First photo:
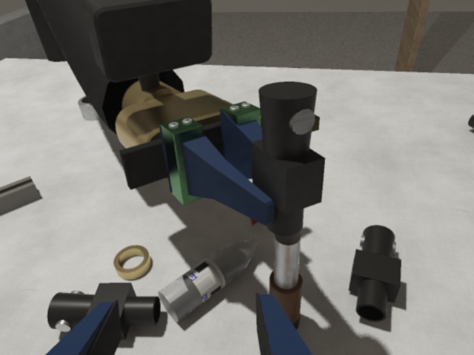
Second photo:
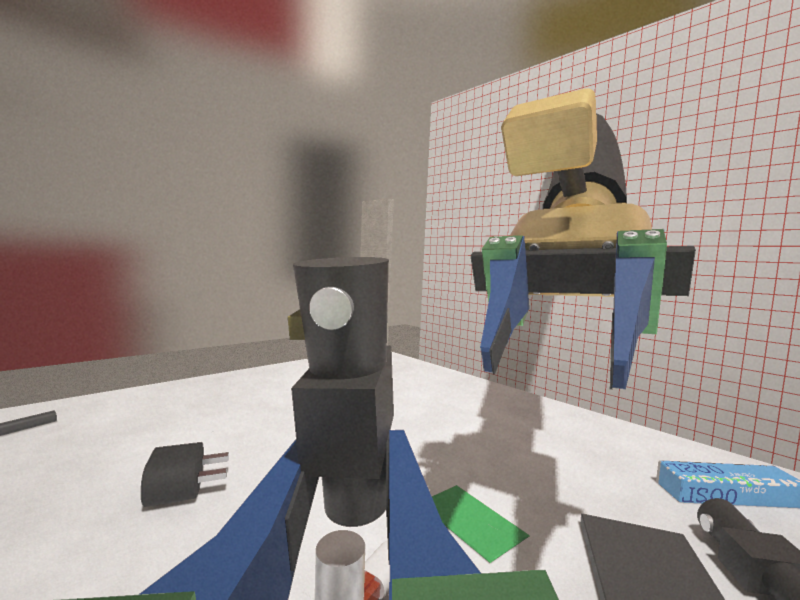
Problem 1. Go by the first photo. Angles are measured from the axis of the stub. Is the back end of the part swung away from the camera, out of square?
Yes
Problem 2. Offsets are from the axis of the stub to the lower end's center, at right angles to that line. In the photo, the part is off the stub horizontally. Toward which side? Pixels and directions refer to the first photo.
The left side
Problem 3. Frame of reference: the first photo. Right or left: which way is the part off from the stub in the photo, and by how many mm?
Left, 1.7 mm
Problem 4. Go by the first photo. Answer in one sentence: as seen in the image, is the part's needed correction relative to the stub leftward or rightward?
Its needed correction is rightward.
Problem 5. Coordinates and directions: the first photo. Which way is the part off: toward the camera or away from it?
Toward the camera, 3.8 mm.
